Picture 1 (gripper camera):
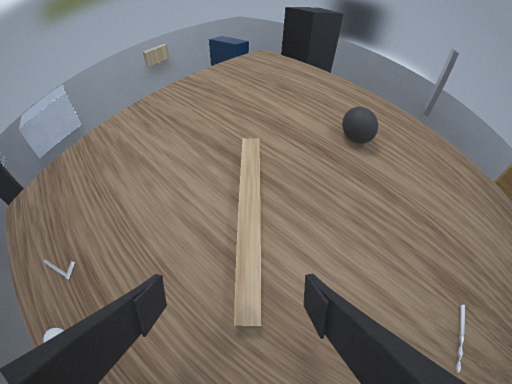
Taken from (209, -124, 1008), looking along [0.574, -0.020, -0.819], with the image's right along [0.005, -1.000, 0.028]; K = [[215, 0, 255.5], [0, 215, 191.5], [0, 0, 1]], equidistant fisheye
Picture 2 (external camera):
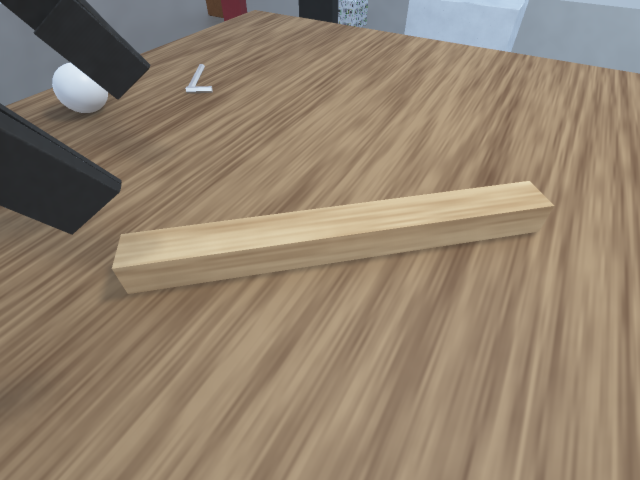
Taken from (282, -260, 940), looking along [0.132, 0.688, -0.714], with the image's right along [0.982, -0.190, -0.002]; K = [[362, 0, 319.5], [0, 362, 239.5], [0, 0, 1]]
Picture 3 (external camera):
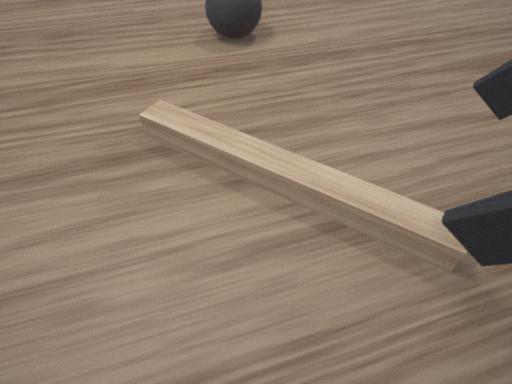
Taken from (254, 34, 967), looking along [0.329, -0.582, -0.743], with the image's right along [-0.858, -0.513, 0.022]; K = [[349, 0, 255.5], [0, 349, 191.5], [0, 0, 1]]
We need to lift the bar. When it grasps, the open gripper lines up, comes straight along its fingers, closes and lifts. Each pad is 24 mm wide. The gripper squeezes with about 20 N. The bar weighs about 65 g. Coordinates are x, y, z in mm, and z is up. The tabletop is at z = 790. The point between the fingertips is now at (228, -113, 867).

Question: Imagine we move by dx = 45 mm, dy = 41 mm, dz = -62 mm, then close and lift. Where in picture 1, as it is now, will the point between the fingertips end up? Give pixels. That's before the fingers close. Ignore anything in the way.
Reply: (198, 255)

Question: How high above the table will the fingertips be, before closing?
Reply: 15 mm

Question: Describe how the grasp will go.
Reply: A finger hits the bar on the way in.

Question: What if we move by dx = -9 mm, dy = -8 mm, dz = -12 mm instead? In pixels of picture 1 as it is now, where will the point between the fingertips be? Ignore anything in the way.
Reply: (245, 308)

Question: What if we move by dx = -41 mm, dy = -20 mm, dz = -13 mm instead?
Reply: (262, 353)
